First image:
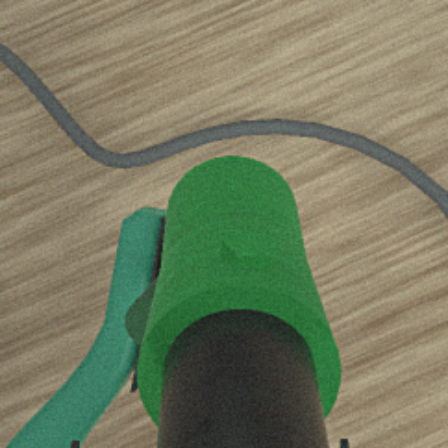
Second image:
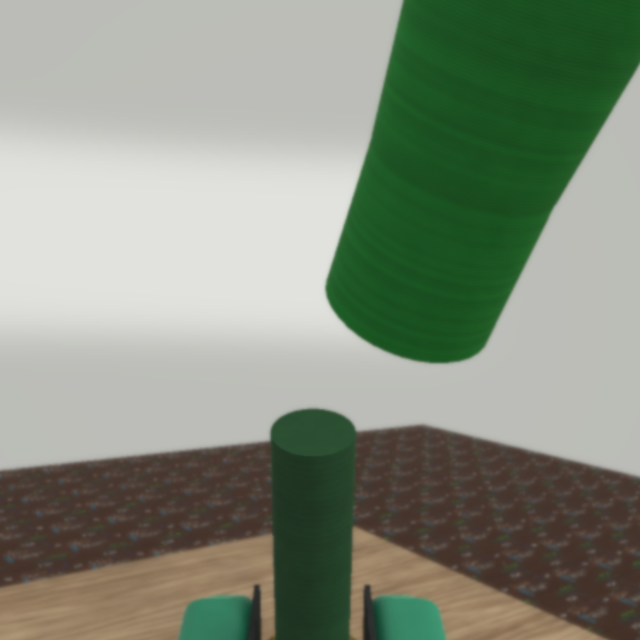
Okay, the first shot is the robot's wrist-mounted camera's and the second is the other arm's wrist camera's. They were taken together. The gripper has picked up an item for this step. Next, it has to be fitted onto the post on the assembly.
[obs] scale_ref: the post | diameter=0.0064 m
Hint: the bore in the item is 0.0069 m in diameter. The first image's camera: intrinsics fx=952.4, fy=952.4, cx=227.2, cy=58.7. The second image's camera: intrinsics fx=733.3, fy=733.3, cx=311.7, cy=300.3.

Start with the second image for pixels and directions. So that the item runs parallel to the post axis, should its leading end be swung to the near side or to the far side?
near side

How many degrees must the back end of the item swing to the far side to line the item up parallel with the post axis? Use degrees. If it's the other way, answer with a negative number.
11

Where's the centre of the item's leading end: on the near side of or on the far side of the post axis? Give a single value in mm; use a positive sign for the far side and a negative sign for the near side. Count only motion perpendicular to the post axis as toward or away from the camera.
17

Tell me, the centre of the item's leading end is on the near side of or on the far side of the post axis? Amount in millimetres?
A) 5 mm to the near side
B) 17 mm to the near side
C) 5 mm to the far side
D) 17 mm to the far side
D

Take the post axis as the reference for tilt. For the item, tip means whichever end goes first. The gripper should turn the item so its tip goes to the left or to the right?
So the tip goes to the right.
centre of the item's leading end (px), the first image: (232, 215)
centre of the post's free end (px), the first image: (148, 323)
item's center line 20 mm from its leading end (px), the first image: (236, 303)
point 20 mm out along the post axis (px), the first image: (97, 384)
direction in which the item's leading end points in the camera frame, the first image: [-0.02, -0.30, 0.95]
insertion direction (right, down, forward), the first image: [0.20, -0.06, 0.98]
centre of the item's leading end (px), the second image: (406, 308)
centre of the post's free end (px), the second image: (313, 431)
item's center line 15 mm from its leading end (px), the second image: (463, 165)
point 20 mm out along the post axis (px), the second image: (314, 164)
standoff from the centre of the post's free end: 3 mm
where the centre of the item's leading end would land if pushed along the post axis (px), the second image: (404, 333)
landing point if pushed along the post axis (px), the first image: (235, 210)
